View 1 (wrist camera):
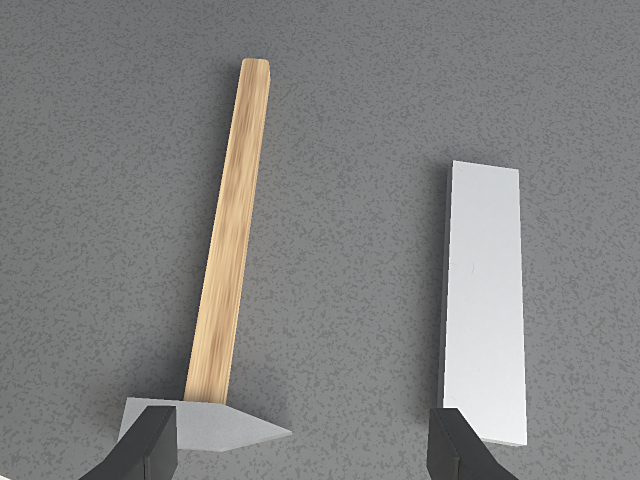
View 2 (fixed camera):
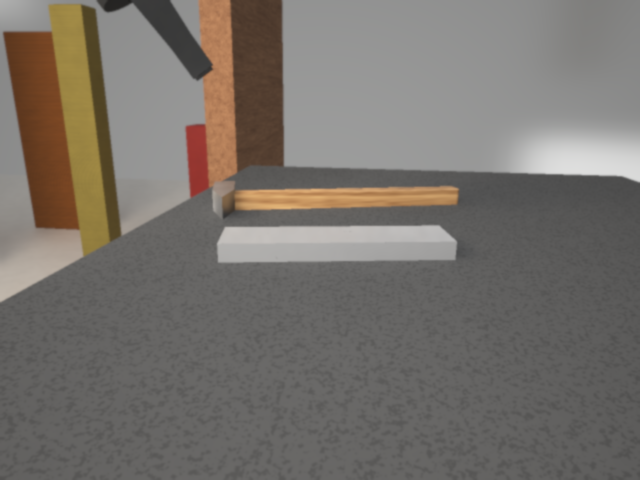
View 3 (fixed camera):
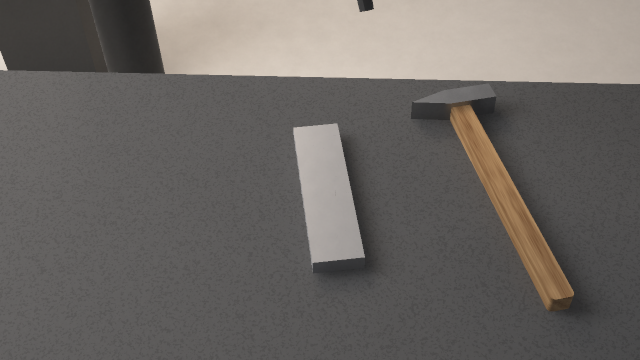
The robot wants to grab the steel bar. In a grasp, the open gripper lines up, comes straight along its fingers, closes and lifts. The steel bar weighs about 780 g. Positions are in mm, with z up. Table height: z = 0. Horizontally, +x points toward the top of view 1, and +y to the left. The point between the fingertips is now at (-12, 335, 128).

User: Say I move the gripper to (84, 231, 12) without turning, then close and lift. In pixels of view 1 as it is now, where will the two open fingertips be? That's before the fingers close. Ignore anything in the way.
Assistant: (420, 274) and (540, 276)

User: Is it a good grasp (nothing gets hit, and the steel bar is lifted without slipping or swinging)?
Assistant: Yes
